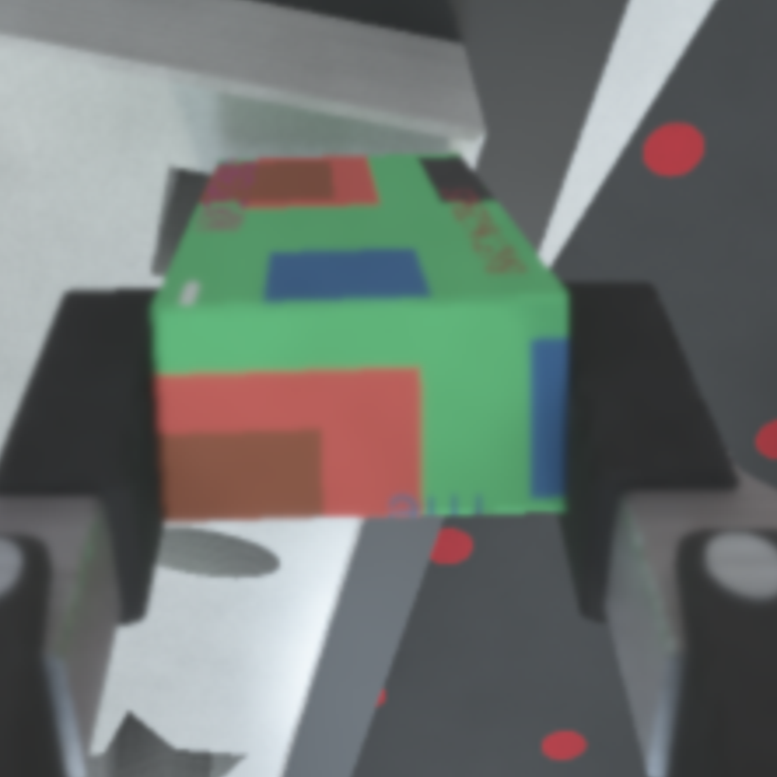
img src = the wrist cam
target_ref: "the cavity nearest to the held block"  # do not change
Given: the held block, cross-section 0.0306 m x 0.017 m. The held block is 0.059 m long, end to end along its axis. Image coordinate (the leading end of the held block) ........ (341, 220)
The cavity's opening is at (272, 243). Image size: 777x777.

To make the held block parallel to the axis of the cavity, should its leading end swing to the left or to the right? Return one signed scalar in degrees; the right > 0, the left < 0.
1
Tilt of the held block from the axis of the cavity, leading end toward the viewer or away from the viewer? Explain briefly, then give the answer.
If it were straight, the held block would be seen about 32° from end-on
It's seen about 14° from end-on
Its tail end leans 32 - 14 = 18° toward the viewer, so its leading end points away from the viewer
Answer: away
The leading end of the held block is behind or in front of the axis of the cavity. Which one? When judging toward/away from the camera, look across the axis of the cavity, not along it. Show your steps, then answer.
Leading end at (341, 220), cavity at (272, 243)
Gap along the axis ≈ 6.1 mm
Pushed straight in, it lands at (341, 196)
Its miss has a component of 50.8 px toward the viewer
Scale that way ≈ 6.31 px/mm
Offset = 50.8 / 6.31 = 8.1 mm
Answer: in front
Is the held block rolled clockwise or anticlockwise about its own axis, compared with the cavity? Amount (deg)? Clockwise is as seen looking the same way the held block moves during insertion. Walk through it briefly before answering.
Across its leading end, its midline runs from (225, 224) to (456, 217)
Matched to the cavity, that would run from (227, 197) to (453, 243)
So it's rolled about 14° anticlockwise
Answer: anticlockwise, 14 degrees
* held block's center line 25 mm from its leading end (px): (347, 277)
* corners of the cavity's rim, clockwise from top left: (168, 165), (400, 210), (369, 315), (149, 274)
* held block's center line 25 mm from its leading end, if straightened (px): (340, 345)
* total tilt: 18 degrees
